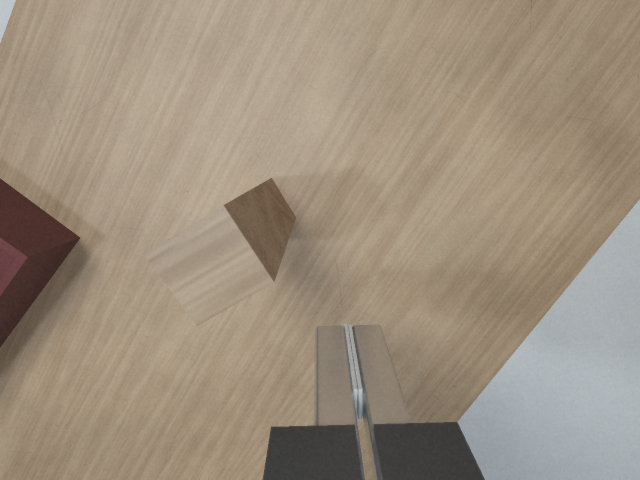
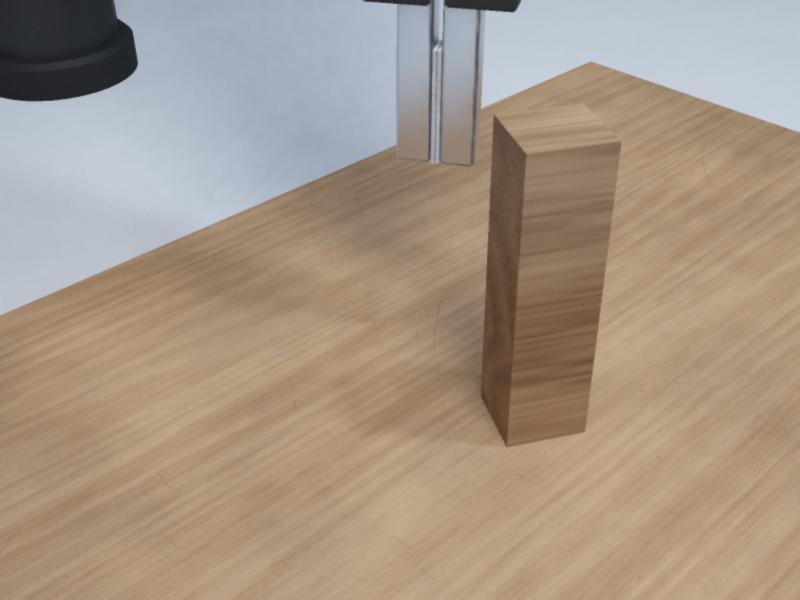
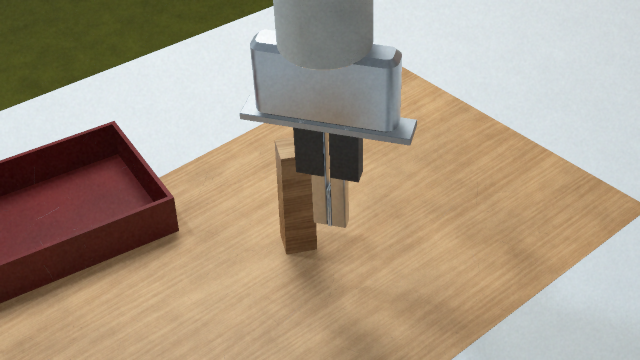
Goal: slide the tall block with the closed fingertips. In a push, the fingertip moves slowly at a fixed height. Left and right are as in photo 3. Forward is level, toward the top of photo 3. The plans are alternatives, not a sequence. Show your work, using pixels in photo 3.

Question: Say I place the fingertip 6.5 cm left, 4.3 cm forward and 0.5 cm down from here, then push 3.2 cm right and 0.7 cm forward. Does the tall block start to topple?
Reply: Center of mass: (296, 196)
Path: (252, 192) to (290, 185)
The push is 6.5 cm up, and the edge of the base is 1.4 cm past the center of mass.
Tipping takes table friction over about 0.2, and most tables have more.
Answer: Yes

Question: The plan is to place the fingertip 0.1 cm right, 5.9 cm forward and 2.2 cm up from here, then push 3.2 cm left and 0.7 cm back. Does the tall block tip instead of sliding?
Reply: Center of mass: (296, 196)
Path: (332, 153) to (292, 160)
The push is 9.2 cm up, and the edge of the base is 1.4 cm past the center of mass.
Tipping takes table friction over about 0.2, and most tables have more.
Answer: Yes.
